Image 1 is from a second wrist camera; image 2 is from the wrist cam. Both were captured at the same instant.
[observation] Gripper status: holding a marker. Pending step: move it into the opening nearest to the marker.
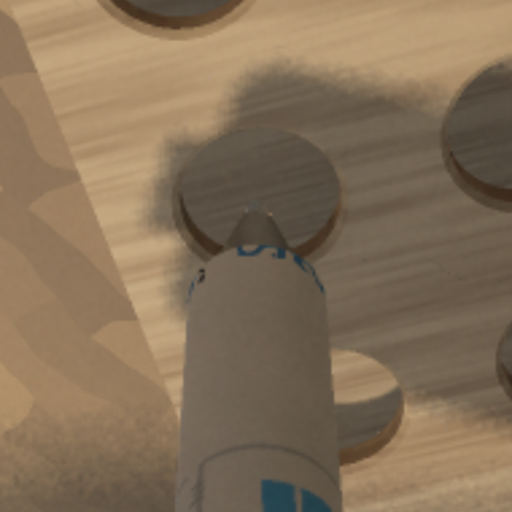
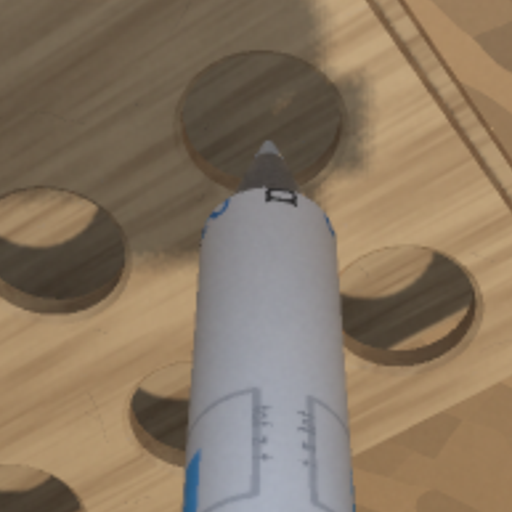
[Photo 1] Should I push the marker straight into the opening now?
Yes. It's lined up and straight, so guide it straight in.
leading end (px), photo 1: (256, 204)
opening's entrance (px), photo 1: (260, 204)
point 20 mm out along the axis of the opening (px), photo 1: (261, 277)
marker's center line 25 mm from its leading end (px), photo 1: (256, 298)
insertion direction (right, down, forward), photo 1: [-0.01, -0.56, 0.83]
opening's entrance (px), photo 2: (261, 130)
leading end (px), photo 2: (268, 145)
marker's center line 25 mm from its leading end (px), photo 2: (268, 240)
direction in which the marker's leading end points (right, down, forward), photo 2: [-0.01, -0.56, 0.83]
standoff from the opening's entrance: 2.6 mm
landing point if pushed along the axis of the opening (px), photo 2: (268, 137)
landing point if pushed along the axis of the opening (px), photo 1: (256, 195)
